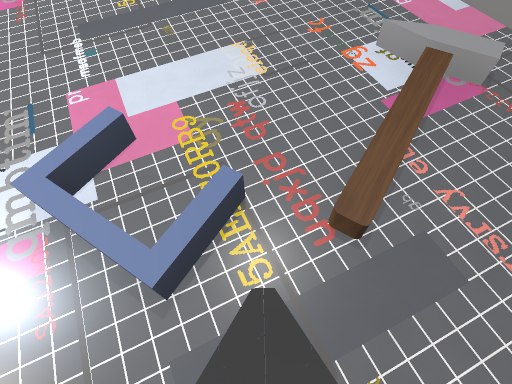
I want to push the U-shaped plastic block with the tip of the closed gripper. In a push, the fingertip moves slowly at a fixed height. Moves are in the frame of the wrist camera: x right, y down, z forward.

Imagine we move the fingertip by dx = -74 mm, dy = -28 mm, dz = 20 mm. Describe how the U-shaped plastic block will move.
It slides, and turns clockwise by about 5° (seen from above).

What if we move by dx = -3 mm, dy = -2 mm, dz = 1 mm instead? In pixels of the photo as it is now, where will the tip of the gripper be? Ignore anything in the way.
[257, 294]
